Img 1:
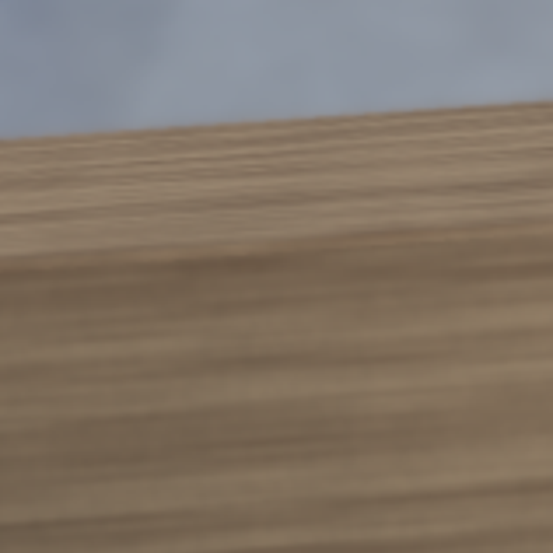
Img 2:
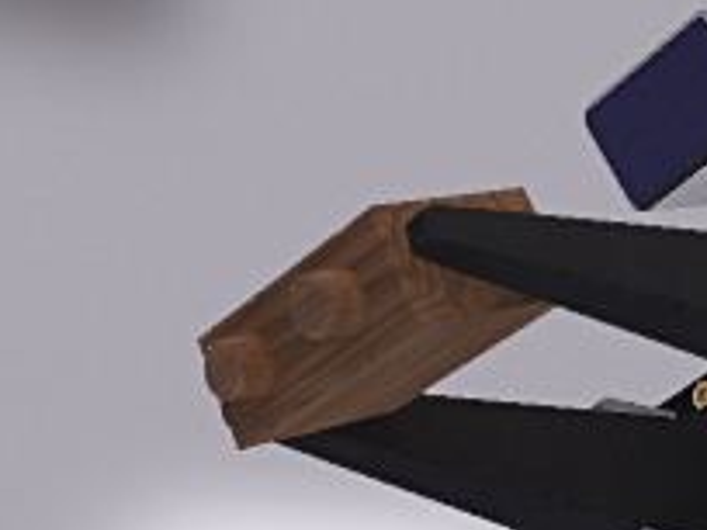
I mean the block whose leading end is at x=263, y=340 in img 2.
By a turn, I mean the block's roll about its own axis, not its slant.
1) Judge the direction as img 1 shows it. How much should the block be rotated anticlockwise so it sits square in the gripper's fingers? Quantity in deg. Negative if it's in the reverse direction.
-4
